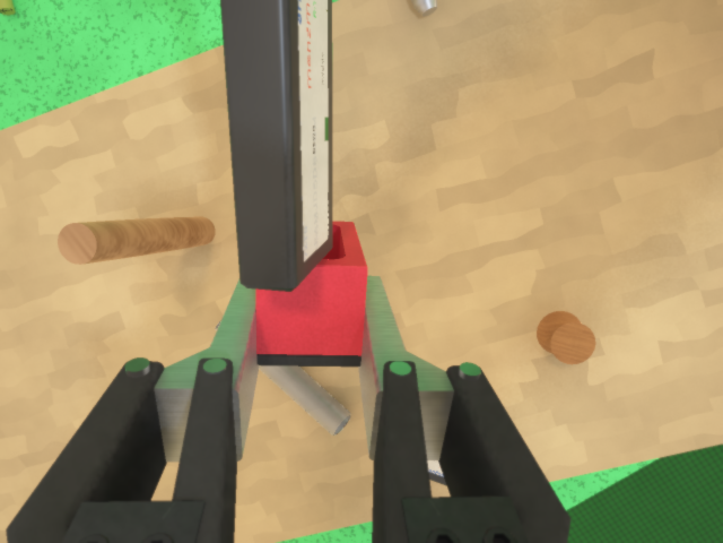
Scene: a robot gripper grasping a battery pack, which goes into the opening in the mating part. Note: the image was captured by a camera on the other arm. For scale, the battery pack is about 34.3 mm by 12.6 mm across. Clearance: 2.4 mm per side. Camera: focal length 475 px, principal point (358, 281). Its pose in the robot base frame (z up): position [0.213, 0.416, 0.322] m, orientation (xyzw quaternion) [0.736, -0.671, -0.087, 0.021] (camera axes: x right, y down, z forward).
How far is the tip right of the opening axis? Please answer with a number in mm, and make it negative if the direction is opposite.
-5.4
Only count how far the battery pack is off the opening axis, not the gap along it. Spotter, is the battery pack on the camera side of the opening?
Yes
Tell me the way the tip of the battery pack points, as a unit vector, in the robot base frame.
[-0.98, -0.05, -0.19]
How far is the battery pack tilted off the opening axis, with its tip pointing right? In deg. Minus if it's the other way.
3
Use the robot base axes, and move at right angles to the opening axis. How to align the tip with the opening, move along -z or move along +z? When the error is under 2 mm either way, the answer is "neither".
-z
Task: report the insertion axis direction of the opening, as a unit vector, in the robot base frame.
[-0.98, 0.00, -0.19]
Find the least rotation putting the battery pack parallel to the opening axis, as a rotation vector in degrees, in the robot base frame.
[1, 0, -3]
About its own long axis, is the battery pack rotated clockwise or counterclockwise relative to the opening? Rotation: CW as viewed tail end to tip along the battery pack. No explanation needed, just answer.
clockwise
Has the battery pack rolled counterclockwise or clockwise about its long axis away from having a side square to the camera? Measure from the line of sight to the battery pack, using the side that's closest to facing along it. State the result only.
clockwise
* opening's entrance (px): (313, 238)
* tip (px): (292, 267)
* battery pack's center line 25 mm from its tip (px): (288, 160)
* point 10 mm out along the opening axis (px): (314, 205)
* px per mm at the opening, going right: 3.4
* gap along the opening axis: 0.6 mm
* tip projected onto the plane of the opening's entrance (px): (292, 269)
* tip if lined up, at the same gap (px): (313, 236)
